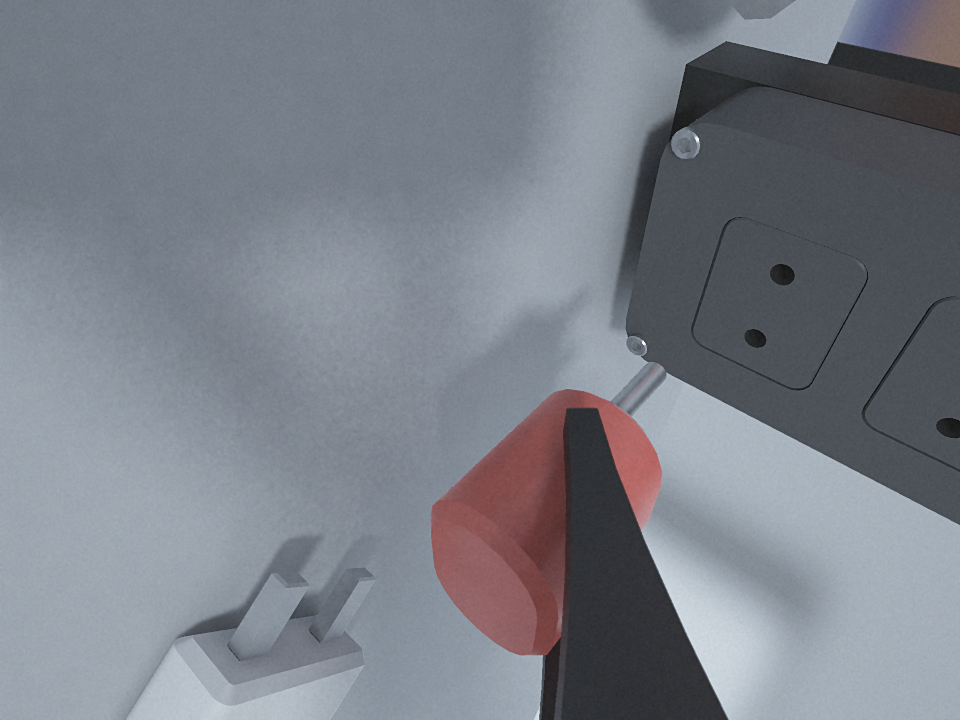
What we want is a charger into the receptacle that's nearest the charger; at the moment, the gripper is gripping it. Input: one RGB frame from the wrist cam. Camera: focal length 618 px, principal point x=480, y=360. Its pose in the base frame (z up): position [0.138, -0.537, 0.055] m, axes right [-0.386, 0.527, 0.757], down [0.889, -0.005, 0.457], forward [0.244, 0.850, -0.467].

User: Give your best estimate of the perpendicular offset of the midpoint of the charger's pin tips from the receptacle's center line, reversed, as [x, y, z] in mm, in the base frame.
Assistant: [1.6, 1.2, 5.4]

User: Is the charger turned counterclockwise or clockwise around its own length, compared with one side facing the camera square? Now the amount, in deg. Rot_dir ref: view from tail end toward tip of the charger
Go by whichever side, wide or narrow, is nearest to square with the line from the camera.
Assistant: 17° counterclockwise

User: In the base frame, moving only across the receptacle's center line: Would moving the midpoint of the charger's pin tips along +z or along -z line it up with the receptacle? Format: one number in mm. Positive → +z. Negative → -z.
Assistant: 5.4

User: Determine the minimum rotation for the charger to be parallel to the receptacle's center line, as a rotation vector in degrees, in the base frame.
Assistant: [0, 0, 0]

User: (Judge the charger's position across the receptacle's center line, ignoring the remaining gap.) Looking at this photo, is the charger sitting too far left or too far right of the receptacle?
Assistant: It's sitting too far left.

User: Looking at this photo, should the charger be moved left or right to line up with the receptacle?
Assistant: It should be moved right.

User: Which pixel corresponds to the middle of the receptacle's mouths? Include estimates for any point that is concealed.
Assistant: x=768, y=308

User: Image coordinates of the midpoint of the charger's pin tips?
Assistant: x=646, y=405

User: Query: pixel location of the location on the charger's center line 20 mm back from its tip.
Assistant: x=588, y=470

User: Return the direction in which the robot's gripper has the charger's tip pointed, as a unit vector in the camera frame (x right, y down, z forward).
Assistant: [0.65, -0.53, 0.54]

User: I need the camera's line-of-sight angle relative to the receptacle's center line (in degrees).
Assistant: 36

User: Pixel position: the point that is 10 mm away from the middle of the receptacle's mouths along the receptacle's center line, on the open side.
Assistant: x=750, y=329

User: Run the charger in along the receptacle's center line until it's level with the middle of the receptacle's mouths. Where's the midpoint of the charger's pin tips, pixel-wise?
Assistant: x=748, y=291
